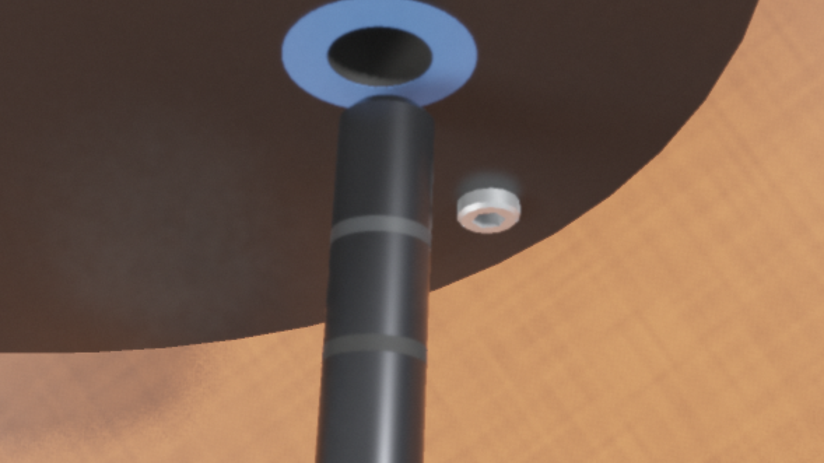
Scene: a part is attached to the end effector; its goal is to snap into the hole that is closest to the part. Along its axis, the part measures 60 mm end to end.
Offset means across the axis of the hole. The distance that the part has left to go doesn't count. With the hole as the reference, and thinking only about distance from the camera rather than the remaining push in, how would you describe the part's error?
Further from the camera than the target
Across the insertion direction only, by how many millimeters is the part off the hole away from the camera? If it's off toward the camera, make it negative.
+3.9 mm
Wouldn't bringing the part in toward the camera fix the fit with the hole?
Yes
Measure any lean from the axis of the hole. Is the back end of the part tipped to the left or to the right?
left
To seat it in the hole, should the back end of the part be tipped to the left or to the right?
right
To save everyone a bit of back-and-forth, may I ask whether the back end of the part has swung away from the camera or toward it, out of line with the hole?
Away
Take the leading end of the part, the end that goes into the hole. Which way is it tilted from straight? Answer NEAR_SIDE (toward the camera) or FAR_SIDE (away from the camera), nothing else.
NEAR_SIDE
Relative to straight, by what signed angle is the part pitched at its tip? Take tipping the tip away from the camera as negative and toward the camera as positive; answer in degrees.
+6°
